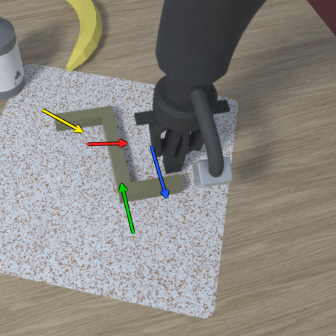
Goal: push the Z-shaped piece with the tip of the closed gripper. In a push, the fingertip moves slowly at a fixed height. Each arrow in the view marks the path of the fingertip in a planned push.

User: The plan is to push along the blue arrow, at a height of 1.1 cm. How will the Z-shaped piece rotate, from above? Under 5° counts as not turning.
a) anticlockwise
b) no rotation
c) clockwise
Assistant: c
